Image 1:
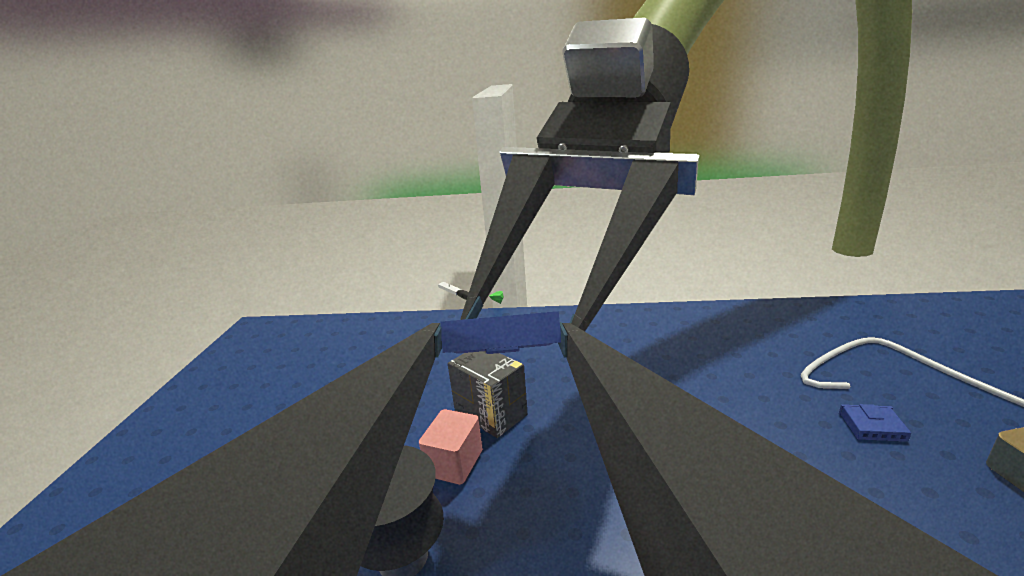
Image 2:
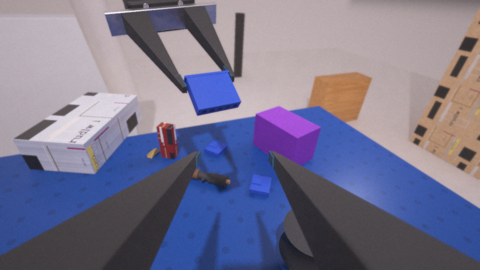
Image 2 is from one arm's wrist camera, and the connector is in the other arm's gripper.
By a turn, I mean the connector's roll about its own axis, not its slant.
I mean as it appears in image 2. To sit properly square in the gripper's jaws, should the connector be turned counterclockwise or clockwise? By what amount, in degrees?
5° counterclockwise
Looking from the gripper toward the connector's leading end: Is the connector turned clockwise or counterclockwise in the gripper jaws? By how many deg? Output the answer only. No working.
5° counterclockwise
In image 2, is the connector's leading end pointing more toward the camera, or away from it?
Toward
